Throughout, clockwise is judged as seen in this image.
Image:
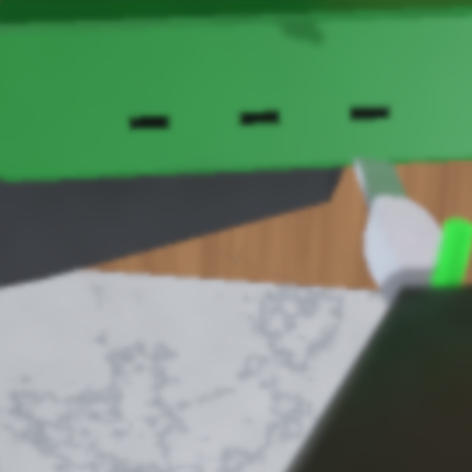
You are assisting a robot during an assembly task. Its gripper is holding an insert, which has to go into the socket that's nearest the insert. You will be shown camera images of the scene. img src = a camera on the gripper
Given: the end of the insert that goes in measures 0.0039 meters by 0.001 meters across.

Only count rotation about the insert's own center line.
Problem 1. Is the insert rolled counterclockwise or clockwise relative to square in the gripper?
clockwise
